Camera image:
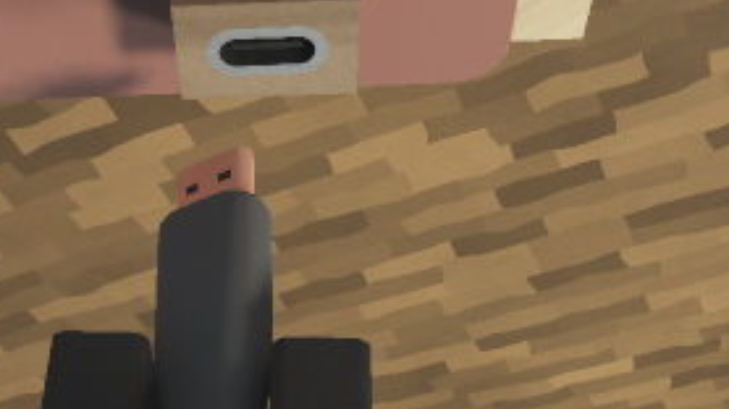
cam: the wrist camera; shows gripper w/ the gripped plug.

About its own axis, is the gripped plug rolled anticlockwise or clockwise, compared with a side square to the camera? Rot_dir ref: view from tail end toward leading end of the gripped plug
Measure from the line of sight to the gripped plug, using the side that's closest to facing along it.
anticlockwise
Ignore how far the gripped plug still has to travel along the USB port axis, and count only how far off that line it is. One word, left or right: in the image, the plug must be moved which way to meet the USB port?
right
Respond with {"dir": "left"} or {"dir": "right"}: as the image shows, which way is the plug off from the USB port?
{"dir": "left"}
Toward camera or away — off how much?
8.5 mm away from the camera.
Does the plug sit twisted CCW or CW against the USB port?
It sits twisted 28° CCW.
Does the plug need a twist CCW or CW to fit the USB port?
It needs a 28° twist CW.
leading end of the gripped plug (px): (215, 164)
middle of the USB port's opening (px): (267, 51)
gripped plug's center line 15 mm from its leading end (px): (213, 288)
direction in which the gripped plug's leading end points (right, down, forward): [-0.01, -0.88, 0.48]
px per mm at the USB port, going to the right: 10.6
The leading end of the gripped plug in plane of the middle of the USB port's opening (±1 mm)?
no
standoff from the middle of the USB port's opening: 6.1 mm
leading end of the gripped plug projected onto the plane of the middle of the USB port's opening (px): (215, 118)
